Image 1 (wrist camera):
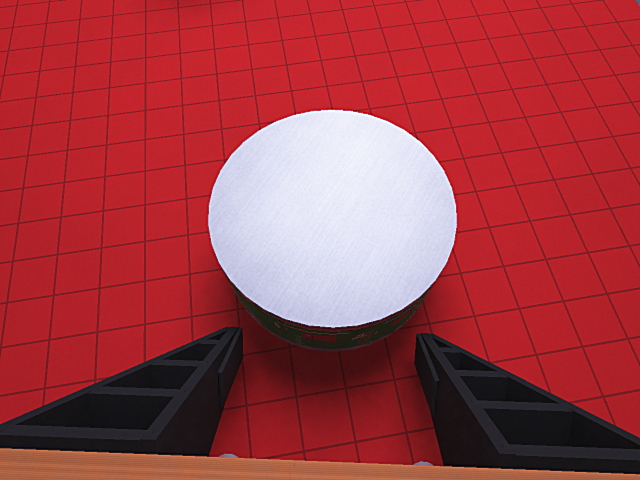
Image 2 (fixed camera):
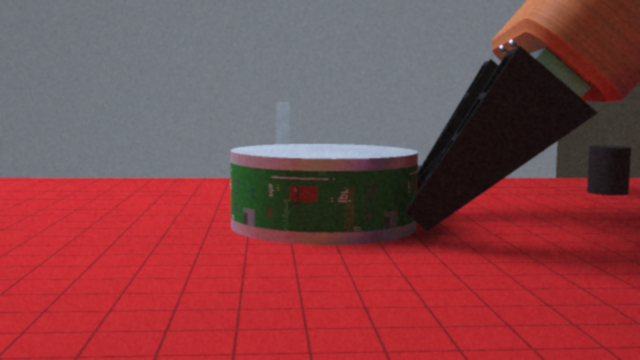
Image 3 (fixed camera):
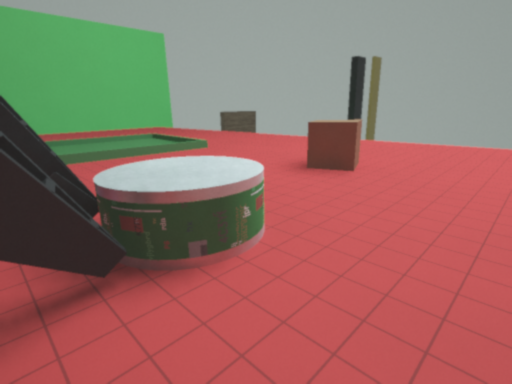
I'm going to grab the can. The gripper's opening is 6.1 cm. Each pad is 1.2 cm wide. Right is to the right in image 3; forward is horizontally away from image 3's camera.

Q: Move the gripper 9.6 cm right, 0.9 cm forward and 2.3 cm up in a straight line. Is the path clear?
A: No
